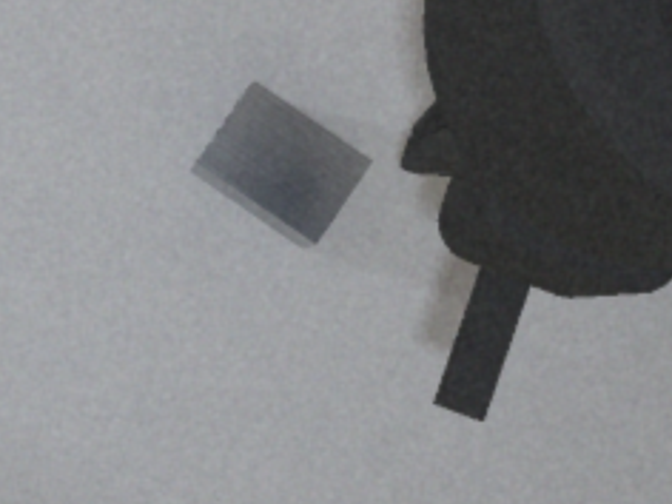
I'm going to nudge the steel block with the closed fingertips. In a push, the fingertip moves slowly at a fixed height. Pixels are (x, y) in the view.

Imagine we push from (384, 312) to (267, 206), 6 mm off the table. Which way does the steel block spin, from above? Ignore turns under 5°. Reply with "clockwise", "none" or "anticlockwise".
clockwise
